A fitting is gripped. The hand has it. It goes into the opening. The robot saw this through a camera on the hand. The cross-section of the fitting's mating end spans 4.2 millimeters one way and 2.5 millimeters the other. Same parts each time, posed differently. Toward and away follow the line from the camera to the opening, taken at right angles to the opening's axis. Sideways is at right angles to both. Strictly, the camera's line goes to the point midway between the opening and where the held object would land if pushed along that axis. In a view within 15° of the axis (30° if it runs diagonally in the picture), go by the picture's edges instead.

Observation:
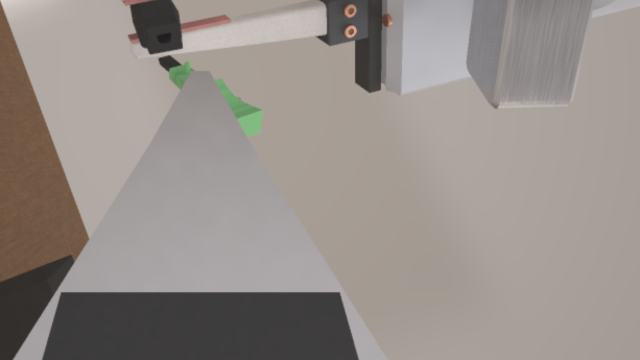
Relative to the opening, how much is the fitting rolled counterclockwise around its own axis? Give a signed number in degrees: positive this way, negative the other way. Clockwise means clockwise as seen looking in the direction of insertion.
-7
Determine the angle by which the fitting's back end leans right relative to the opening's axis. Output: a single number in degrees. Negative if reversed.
17

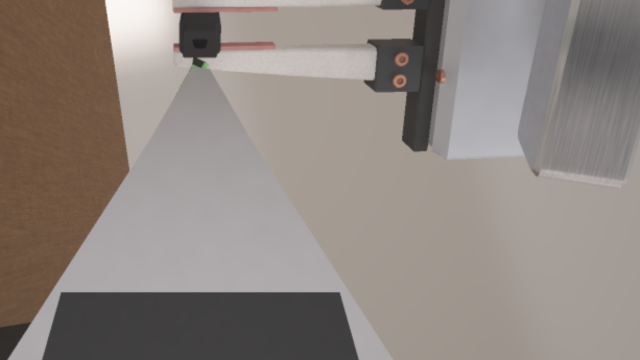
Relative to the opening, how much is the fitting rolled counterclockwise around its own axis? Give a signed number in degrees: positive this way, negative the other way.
-26
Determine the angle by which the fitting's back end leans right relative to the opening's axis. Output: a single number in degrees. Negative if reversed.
0

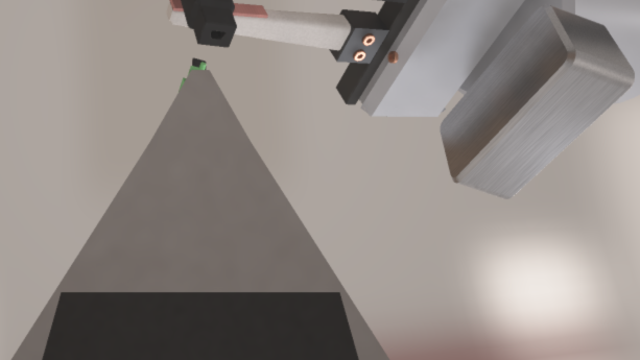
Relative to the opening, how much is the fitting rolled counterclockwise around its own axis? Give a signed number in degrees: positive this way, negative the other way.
-2
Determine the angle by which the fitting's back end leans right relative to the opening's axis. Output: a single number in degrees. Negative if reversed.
-5

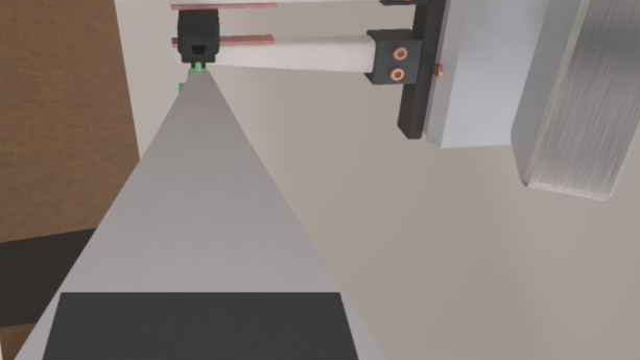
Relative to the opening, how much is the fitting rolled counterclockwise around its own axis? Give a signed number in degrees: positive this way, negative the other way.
0
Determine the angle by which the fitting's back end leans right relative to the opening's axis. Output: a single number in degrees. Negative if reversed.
0

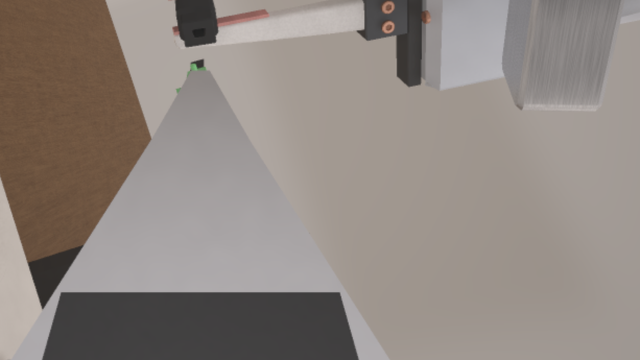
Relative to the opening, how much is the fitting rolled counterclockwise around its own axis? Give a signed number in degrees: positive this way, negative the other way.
8
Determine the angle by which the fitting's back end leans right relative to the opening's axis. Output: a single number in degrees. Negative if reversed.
-3
